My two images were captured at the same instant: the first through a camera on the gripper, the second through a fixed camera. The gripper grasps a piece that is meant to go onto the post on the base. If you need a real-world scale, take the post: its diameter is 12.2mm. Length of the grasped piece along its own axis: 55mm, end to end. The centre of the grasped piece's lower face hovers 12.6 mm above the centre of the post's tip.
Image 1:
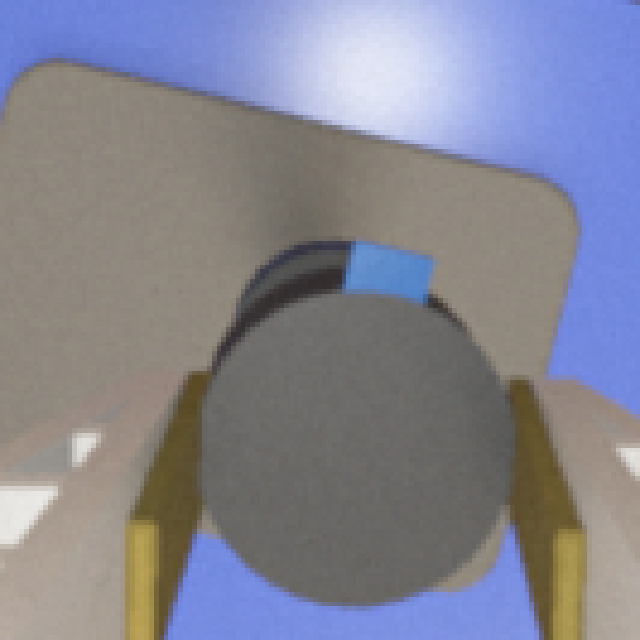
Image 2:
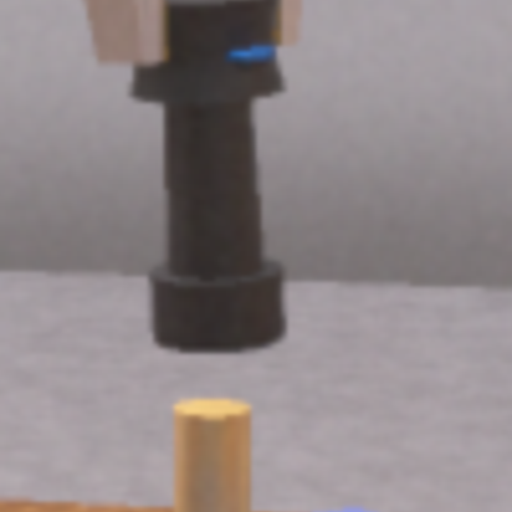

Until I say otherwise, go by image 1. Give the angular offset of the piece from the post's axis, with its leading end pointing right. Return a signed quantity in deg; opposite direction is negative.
-3.7
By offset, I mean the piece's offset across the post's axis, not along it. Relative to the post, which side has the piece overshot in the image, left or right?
Right
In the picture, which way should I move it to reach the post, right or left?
left
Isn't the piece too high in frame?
Yes
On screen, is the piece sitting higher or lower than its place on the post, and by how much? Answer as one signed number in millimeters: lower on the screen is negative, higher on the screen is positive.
+4.6 mm
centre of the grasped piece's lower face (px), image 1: [330, 338]
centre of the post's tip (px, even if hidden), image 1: [304, 362]
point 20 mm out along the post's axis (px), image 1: [295, 393]
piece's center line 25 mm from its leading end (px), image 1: [340, 379]
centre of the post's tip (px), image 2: [212, 407]
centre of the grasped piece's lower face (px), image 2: [219, 337]
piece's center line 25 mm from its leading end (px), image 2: [211, 183]
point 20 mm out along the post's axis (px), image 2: [212, 285]
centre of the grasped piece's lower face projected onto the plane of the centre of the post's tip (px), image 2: [219, 415]
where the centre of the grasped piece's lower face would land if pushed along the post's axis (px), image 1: [334, 322]
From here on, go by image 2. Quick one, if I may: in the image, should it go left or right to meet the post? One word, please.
left
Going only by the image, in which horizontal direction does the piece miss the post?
Rightward
